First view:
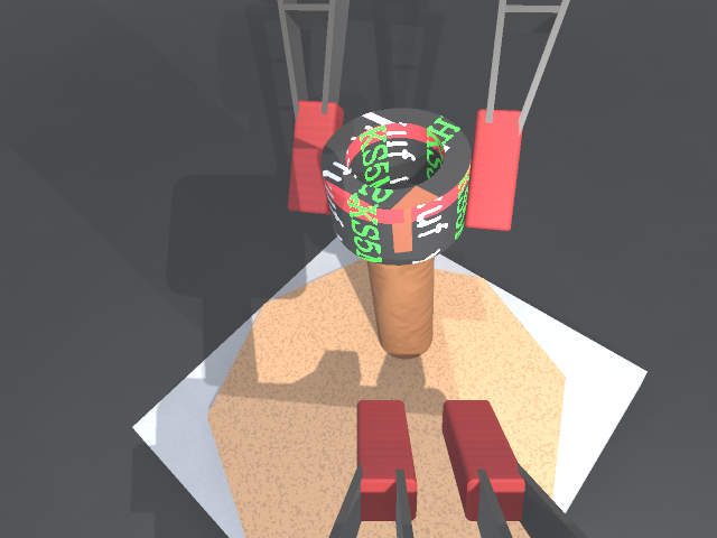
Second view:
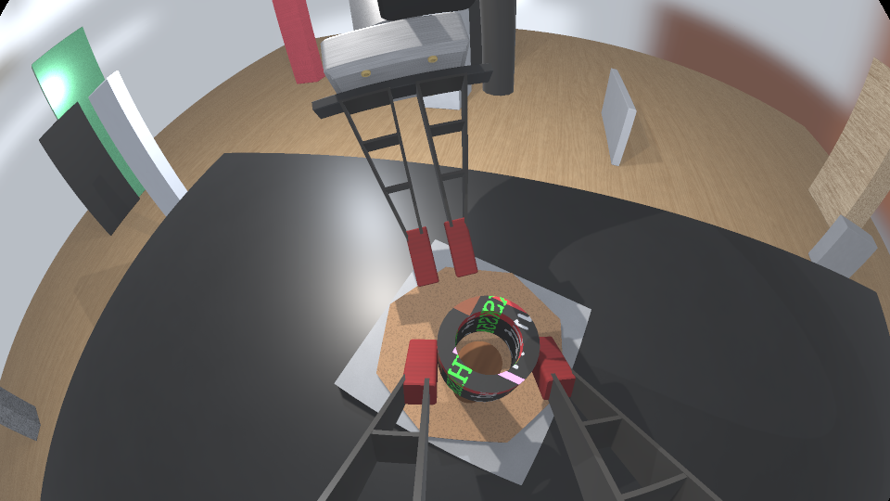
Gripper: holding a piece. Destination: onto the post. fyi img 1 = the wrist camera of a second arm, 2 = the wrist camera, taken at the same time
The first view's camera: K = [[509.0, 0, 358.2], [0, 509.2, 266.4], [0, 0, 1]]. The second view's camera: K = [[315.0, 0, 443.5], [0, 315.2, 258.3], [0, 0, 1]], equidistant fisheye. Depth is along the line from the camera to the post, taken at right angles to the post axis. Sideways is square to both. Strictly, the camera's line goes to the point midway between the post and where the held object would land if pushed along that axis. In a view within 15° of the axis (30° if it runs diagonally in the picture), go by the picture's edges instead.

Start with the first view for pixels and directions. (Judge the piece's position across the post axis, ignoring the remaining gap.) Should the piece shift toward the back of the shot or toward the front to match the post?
Toward the front
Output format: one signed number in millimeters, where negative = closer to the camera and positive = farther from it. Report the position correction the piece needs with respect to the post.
-1.2
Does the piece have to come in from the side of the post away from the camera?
Yes
